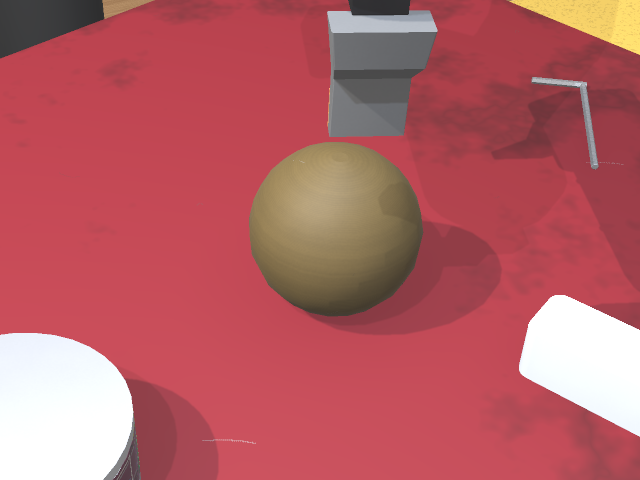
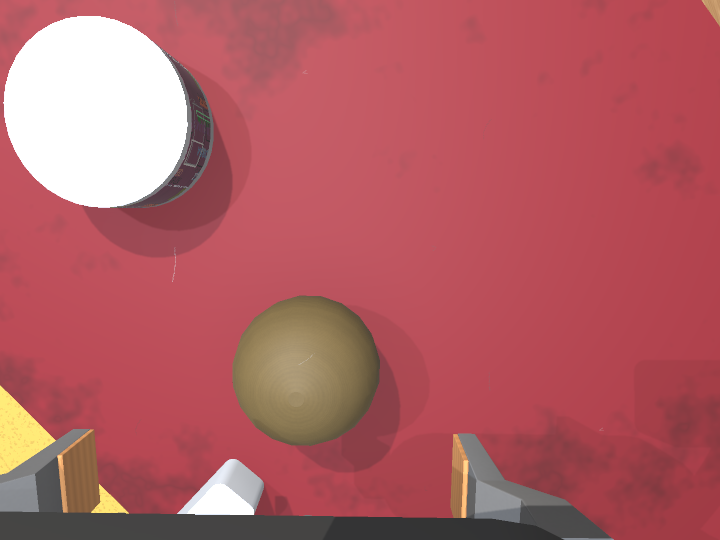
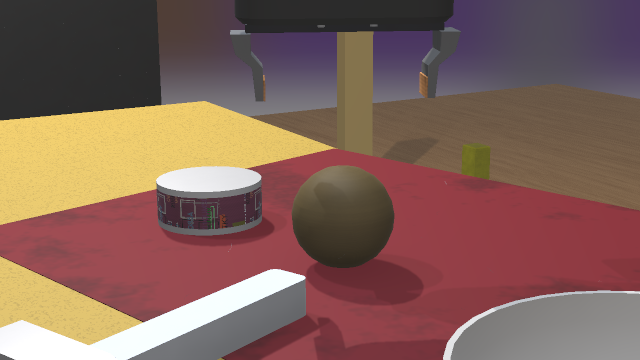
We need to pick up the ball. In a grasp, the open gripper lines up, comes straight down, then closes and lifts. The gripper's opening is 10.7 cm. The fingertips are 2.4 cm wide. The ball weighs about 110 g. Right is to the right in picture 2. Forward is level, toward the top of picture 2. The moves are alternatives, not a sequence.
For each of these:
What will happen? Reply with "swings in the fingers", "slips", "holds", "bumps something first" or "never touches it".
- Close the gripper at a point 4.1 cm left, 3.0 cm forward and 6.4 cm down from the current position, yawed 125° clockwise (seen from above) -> never touches it
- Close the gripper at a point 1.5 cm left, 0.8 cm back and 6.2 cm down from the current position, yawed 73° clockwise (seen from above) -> slips
